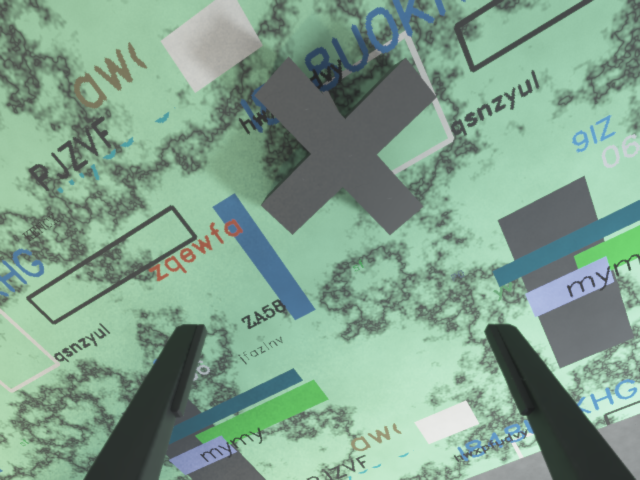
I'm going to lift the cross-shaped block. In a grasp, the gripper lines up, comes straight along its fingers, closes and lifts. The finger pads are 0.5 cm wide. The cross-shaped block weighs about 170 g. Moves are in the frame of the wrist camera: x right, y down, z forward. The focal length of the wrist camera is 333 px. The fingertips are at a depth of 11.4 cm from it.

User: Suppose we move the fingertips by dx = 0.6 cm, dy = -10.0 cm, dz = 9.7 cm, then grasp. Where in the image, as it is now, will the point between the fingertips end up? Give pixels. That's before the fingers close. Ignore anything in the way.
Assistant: (344, 128)

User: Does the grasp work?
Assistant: Yes.
